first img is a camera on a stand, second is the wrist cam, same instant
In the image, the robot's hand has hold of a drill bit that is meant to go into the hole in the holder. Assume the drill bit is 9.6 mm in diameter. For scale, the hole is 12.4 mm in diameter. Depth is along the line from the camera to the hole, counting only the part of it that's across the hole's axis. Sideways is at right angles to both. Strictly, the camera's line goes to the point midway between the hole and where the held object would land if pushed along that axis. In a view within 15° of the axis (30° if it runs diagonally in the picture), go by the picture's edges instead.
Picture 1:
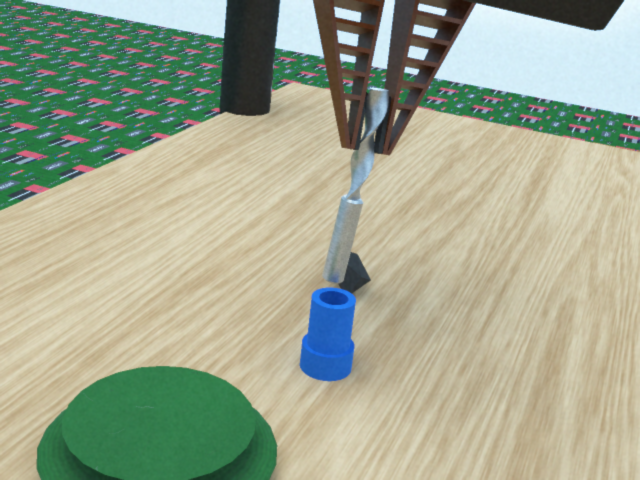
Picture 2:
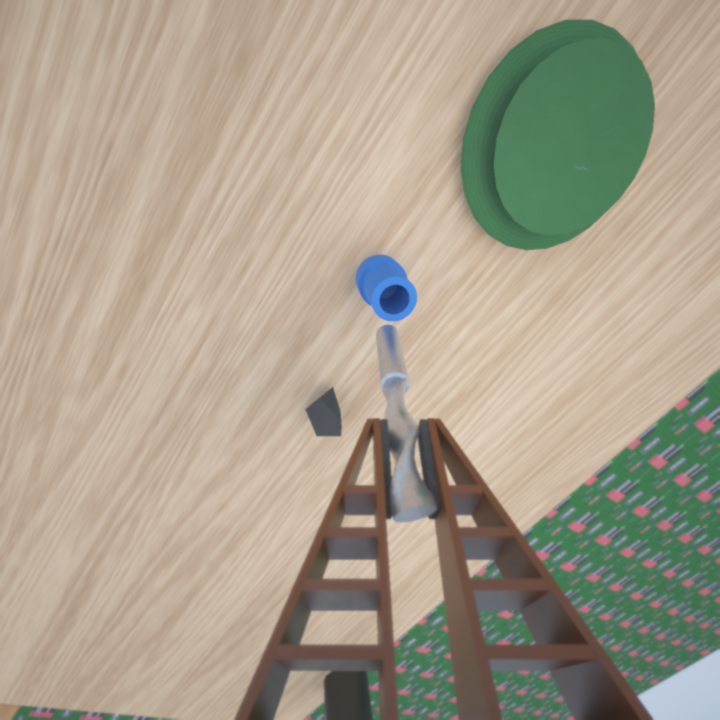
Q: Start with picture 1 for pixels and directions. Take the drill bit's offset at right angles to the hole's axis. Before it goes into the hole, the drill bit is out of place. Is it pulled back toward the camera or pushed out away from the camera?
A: Pushed out
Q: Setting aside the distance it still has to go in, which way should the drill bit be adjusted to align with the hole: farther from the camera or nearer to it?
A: Nearer
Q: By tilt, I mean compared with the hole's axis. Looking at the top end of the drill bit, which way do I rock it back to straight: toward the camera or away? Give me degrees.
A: Toward the camera, 5°
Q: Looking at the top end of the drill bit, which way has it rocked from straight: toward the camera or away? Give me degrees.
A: Away from the camera, 5°
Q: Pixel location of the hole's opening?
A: [333, 298]
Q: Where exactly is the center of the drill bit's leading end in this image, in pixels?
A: [332, 279]
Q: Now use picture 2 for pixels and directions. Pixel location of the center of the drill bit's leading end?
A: [387, 334]
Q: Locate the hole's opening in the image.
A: [394, 299]
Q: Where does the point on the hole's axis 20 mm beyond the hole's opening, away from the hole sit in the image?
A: [407, 317]
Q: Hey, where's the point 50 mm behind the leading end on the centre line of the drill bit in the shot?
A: [398, 409]
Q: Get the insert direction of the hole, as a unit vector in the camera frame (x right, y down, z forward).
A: [-0.14, -0.46, 0.88]
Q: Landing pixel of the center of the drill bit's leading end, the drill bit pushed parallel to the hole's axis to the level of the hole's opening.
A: [386, 333]
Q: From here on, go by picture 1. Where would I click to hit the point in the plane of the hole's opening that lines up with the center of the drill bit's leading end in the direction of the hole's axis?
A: [331, 282]
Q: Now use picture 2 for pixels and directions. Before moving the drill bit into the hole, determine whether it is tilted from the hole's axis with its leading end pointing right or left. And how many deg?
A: right, 8°
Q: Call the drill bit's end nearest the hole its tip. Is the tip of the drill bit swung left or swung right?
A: It's swung right.
